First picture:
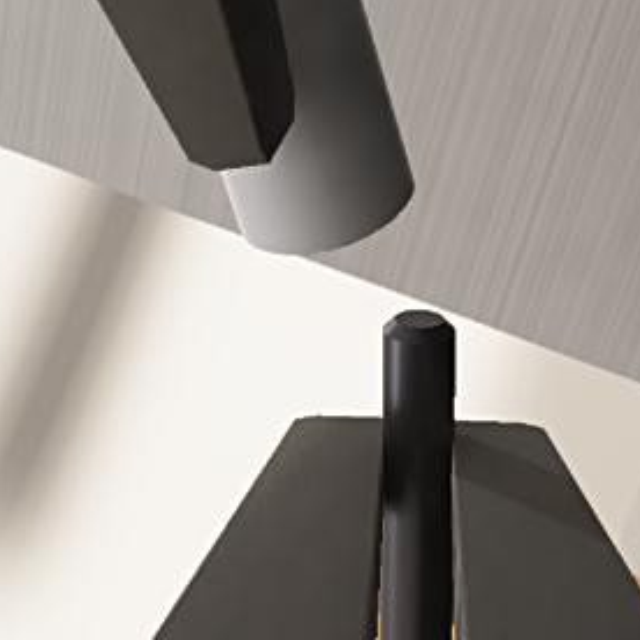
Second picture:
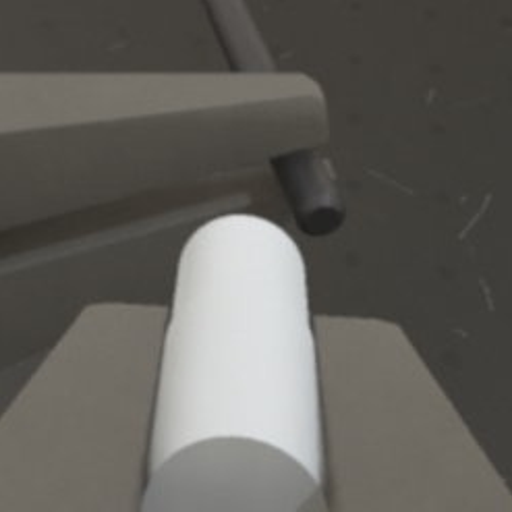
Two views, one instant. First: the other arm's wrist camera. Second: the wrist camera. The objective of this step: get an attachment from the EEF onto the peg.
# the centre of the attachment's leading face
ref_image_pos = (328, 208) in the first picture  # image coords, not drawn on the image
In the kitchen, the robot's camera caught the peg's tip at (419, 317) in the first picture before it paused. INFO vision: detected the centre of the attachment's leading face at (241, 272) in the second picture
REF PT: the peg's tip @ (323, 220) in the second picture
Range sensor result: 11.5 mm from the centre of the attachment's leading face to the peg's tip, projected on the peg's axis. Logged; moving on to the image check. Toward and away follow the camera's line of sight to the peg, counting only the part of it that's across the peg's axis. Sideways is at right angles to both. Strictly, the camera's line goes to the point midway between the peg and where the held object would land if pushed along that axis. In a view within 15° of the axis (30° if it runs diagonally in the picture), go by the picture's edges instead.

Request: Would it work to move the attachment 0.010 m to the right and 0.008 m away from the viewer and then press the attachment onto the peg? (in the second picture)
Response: No. Tilt the attachment's rear end 9° to the right and 17° away from the viewer, pivoting on its leading end. Then make that move, and guide it straight on.
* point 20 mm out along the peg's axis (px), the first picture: (422, 53)
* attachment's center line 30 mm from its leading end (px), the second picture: (236, 476)
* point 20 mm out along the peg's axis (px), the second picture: (386, 358)
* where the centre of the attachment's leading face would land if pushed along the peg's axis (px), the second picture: (216, 199)
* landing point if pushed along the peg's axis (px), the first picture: (328, 375)
